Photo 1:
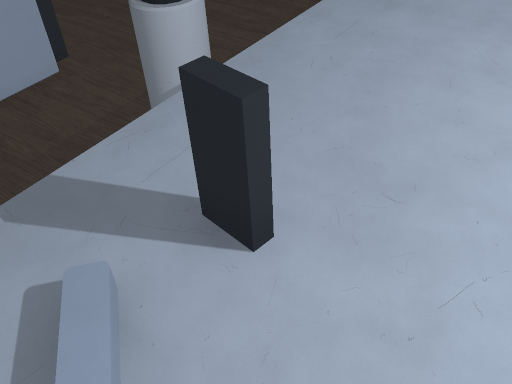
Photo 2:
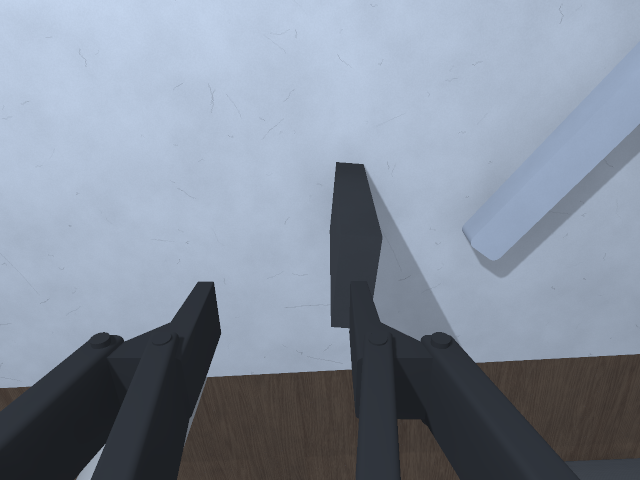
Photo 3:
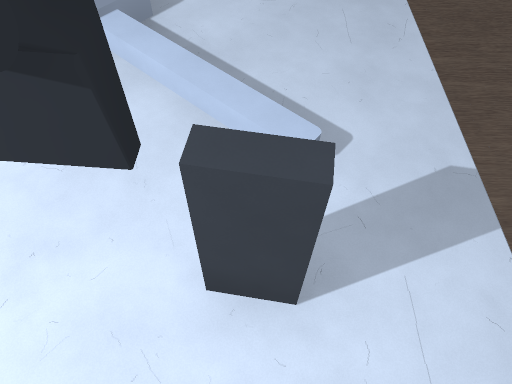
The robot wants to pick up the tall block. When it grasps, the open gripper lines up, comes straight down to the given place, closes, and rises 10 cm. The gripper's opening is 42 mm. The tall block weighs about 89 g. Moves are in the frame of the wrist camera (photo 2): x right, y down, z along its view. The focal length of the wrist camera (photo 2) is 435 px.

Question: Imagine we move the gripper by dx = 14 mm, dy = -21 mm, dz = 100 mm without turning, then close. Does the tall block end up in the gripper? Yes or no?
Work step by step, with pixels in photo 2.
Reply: Open fingertips: [285, 242] and [362, 241]
Their height above the table: 65 mm
Way in: a finger hits the tall block at [370, 265].
Answer: No

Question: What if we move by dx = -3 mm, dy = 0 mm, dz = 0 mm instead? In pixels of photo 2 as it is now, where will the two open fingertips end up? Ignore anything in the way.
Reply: [209, 308] and [341, 308]

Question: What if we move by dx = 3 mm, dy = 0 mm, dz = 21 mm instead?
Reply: [240, 299] and [354, 299]
